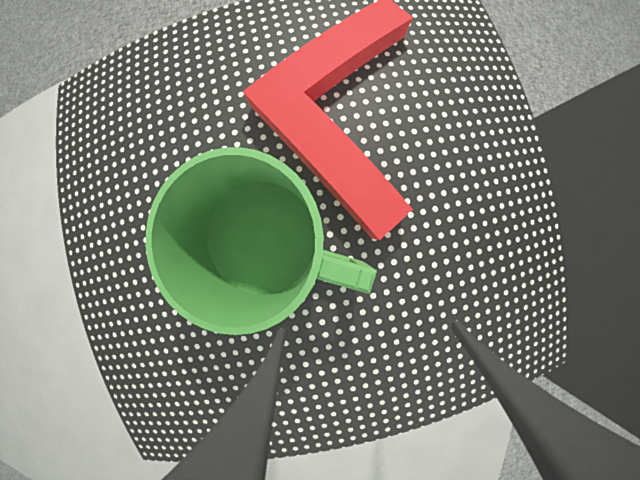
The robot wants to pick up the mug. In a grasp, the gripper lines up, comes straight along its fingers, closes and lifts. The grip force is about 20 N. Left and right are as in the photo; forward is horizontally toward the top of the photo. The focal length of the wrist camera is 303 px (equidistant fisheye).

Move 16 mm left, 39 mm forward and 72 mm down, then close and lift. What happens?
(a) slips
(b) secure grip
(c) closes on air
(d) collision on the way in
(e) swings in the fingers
b

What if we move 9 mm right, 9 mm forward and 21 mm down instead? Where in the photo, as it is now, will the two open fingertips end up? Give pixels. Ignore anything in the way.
[311, 296] and [452, 291]

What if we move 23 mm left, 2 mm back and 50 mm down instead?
[252, 304] and [371, 303]

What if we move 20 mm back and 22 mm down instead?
[291, 357] and [428, 350]

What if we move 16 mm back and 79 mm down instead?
[299, 315] and [398, 312]
